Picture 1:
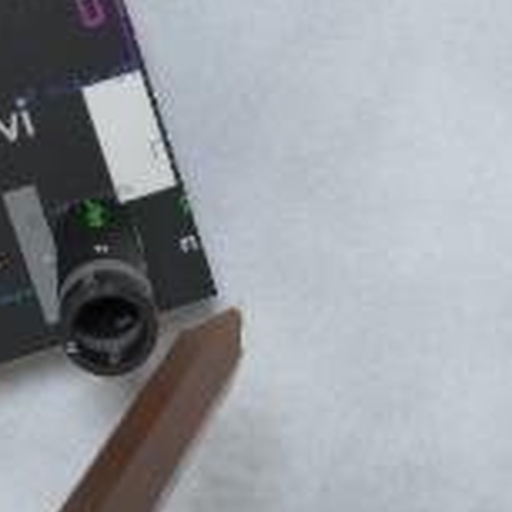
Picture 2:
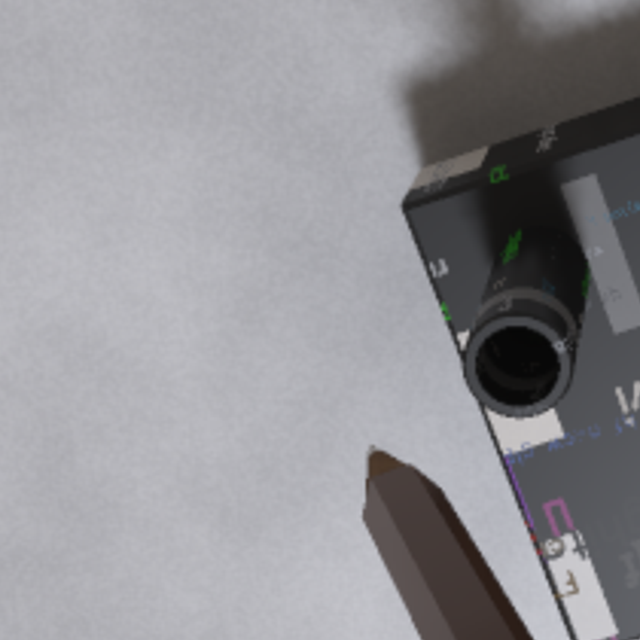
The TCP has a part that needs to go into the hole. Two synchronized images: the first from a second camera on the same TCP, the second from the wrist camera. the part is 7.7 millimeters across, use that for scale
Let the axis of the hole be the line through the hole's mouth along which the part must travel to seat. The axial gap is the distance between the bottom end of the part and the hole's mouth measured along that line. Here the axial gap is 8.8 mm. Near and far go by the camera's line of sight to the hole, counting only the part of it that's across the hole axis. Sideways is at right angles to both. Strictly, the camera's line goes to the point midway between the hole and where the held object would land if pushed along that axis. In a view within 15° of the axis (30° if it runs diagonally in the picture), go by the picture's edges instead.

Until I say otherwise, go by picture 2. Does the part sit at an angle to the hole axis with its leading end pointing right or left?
Left

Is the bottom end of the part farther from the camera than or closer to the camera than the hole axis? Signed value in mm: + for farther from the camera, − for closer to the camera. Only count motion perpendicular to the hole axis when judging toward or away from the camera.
+10.3

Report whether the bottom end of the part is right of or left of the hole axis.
Left

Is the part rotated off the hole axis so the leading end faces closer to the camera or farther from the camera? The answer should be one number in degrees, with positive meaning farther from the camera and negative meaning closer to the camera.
+7

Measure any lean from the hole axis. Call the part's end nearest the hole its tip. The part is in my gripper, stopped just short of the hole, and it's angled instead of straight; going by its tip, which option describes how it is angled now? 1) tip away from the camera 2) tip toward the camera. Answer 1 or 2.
1

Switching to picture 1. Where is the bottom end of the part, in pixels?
(239, 306)

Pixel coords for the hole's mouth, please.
(109, 331)

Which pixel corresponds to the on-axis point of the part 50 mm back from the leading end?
(131, 479)

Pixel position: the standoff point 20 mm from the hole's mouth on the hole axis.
(117, 390)

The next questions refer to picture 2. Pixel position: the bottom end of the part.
(372, 448)

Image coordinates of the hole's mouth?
(517, 366)

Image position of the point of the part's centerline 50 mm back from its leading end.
(471, 630)

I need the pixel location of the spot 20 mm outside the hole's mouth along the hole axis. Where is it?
(502, 426)

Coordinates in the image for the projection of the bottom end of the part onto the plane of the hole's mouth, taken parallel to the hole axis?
(383, 421)

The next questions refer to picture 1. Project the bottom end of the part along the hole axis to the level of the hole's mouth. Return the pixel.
(231, 282)
